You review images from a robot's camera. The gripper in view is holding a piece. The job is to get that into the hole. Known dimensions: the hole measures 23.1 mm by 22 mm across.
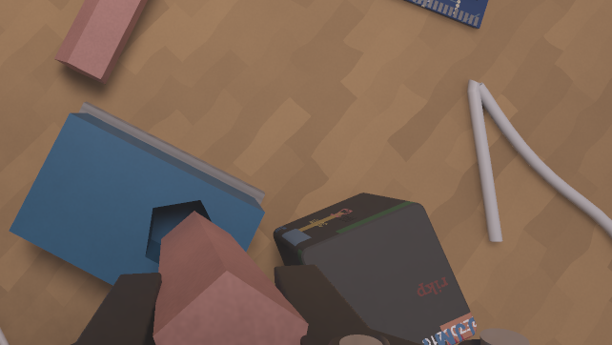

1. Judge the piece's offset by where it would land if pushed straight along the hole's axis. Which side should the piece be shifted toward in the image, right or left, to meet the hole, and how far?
Left, 4 mm
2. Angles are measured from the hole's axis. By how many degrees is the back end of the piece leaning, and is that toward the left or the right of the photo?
3°, toward the right.
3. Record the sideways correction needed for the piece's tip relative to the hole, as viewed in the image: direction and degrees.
Right, 3°
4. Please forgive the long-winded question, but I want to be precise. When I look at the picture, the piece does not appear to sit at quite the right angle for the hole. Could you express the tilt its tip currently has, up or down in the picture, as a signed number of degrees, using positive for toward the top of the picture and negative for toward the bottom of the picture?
-5°
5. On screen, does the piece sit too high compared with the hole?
No
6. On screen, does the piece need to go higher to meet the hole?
Yes
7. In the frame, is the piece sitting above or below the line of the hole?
Below
